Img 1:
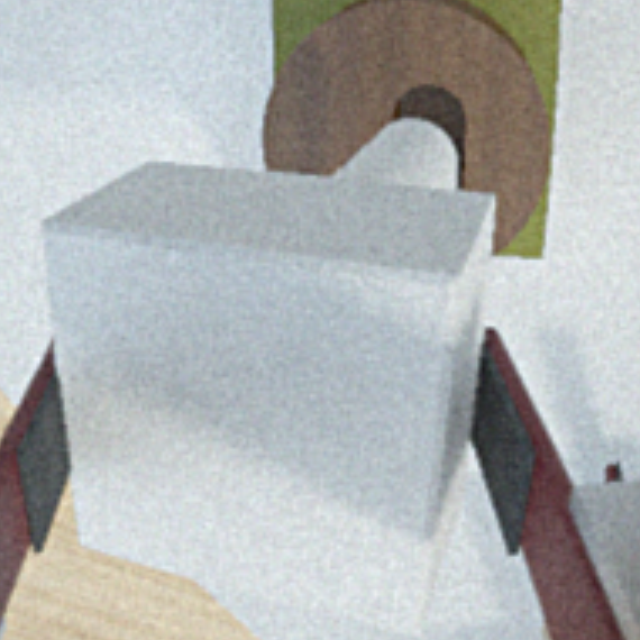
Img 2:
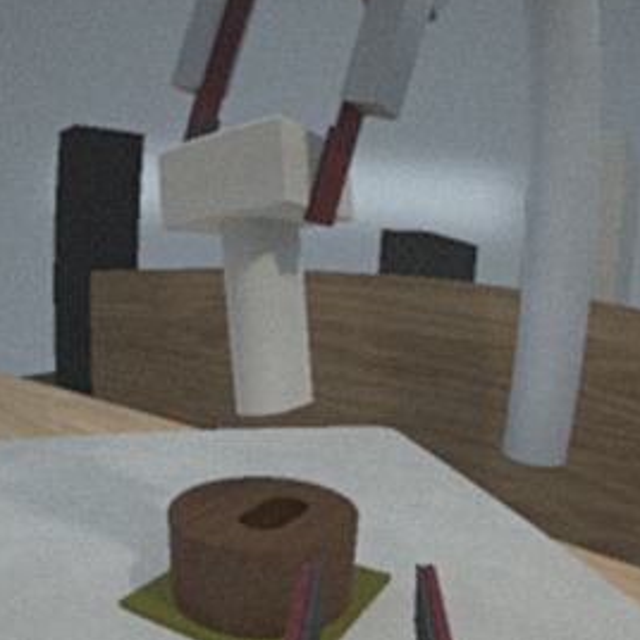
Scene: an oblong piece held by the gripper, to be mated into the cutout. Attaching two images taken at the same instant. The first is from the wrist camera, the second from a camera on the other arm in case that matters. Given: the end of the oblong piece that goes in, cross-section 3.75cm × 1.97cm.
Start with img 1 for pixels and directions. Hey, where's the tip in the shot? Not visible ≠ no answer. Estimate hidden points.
(411, 200)
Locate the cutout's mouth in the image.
(427, 153)
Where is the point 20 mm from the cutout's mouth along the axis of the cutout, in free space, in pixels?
(424, 173)
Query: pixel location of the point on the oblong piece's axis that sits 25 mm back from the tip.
(385, 237)
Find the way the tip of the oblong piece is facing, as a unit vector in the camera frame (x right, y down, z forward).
[0.42, -0.33, 0.85]
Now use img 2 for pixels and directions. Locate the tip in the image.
(276, 406)
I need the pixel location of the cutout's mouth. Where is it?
(274, 512)
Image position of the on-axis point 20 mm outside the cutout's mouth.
(276, 466)
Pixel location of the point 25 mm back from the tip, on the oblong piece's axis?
(270, 342)
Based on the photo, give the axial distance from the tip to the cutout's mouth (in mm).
44.1 mm
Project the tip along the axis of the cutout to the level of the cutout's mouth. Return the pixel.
(272, 511)
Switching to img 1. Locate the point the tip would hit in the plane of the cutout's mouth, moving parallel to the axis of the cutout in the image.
(422, 150)
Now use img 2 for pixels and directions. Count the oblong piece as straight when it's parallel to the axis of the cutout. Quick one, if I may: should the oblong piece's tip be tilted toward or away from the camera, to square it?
Away
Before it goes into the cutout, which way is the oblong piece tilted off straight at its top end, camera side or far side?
Far side
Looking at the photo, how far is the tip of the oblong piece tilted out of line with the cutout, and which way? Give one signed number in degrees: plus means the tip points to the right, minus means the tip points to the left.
7°
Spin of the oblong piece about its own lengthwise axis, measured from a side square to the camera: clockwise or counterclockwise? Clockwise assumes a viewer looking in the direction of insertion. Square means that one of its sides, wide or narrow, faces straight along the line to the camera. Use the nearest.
clockwise
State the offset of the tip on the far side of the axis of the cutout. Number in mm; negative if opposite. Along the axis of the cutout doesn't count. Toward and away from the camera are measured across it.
+1.3
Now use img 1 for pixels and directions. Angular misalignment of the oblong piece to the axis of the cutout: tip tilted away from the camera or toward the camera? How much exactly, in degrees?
toward, 1°
